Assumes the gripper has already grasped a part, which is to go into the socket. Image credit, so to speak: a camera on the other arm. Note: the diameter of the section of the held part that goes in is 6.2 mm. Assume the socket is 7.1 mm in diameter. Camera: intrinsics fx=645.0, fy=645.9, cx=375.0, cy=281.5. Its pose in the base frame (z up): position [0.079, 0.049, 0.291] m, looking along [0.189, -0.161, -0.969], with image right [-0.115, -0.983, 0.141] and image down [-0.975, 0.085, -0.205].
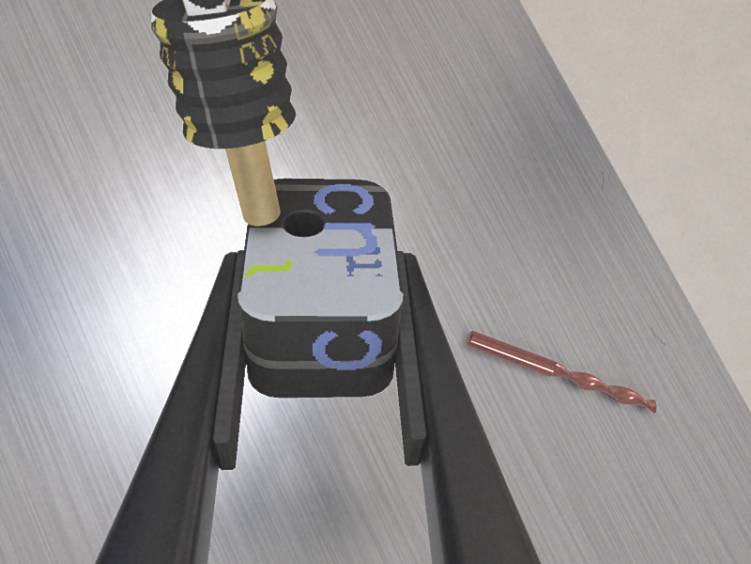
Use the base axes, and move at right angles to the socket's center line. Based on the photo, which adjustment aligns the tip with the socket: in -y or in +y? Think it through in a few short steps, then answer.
Move right ≈ 6.9 mm, along [-0.04, -1.00, 0.02]
Move away from the camera ≈ 1.2 mm, along [0.81, -0.04, -0.58]
y: 6.9 × -1.0 + 1.2 × -0.04 = -6.9 mm
So: -y

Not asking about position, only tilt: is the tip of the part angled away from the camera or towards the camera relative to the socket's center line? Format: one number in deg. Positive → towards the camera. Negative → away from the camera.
+4

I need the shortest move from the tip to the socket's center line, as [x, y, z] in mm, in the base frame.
[0.7, -7.0, -0.6]

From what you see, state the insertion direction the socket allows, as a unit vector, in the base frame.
[-0.58, 0.01, -0.82]

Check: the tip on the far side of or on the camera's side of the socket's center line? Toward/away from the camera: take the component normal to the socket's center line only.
Camera's side

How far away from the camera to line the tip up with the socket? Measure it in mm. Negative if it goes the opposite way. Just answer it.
+1.2

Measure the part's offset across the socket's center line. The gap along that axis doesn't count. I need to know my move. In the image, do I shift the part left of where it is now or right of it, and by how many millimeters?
Right of it, 6.9 mm

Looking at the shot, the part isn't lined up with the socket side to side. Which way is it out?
Left

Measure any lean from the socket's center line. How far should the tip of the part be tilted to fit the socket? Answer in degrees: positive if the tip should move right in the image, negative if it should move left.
-8°

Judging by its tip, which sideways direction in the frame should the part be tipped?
Left

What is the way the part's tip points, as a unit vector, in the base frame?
[-0.64, -0.12, -0.76]
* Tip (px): [262, 215]
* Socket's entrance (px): [303, 223]
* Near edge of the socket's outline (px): [304, 235]
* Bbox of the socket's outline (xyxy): [283, 210, 324, 235]
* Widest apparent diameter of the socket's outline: 41 px
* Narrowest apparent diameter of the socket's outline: 25 px
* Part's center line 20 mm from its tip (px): [235, 102]
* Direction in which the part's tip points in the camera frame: [0.09, 0.77, 0.64]
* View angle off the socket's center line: 52 degrees
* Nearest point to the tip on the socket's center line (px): [303, 210]
